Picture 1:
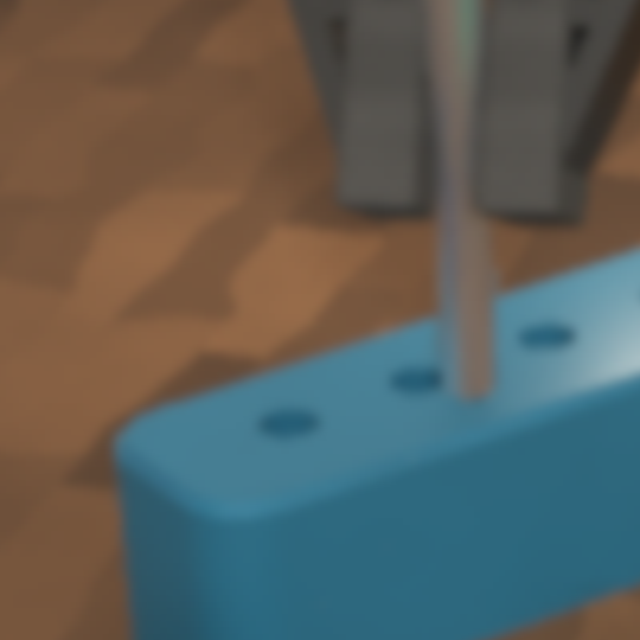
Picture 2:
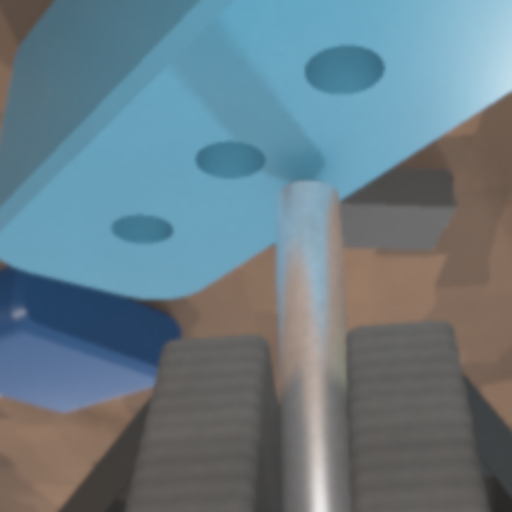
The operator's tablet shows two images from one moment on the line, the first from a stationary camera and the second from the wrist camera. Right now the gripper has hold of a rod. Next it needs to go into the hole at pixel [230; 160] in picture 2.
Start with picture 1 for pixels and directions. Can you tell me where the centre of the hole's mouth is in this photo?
(419, 379)

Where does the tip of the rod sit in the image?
(469, 391)

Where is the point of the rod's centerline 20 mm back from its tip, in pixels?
(462, 216)

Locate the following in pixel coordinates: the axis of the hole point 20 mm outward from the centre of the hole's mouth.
(411, 208)

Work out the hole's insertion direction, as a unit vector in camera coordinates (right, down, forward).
[0.09, 0.84, 0.53]

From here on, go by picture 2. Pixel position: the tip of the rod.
(307, 191)

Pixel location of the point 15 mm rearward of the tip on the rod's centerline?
(313, 342)

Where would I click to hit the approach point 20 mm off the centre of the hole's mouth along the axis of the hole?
(227, 373)

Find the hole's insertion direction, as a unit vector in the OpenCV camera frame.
[-0.04, -0.82, 0.56]

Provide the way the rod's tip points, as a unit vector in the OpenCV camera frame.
[-0.04, -0.82, 0.57]

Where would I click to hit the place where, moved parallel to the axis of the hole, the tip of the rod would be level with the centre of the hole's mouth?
(306, 179)

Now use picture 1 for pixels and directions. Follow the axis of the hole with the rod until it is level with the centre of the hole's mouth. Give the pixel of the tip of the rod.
(470, 402)

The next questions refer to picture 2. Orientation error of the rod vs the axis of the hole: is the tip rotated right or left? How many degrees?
0 degrees

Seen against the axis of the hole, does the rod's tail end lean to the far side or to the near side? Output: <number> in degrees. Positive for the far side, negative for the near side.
0

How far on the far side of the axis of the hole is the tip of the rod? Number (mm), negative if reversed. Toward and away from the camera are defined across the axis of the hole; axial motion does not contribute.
3.8

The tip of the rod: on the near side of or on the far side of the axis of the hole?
Far side

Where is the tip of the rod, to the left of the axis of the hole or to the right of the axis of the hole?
Right

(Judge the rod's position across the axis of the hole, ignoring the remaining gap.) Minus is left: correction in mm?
-7.2 mm

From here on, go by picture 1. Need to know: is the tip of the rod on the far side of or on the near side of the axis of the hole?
Near side

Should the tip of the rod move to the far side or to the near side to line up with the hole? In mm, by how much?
6.1 mm to the far side
